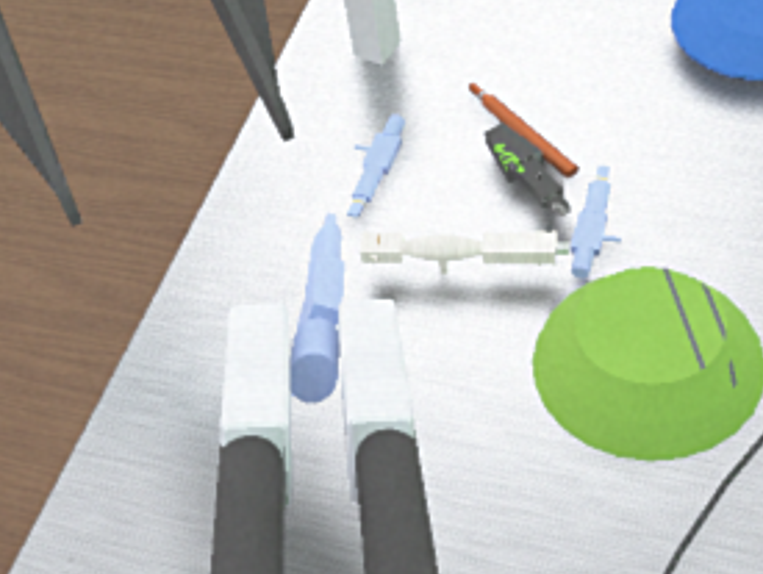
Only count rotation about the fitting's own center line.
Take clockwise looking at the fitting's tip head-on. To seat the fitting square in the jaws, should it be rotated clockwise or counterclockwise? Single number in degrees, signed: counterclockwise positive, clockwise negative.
-19
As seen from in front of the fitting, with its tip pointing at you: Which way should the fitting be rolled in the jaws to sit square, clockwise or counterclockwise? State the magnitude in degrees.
Clockwise, 19°
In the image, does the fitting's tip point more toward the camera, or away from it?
Away
